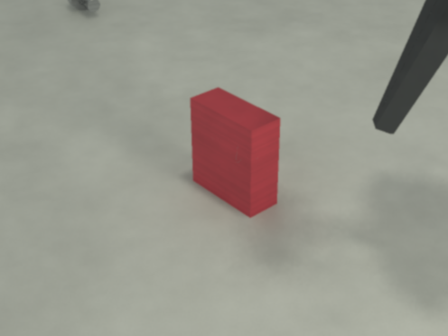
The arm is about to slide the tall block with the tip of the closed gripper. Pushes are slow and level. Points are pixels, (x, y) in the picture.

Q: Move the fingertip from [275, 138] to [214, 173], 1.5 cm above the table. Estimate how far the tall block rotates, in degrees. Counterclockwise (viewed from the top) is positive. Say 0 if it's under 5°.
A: 23
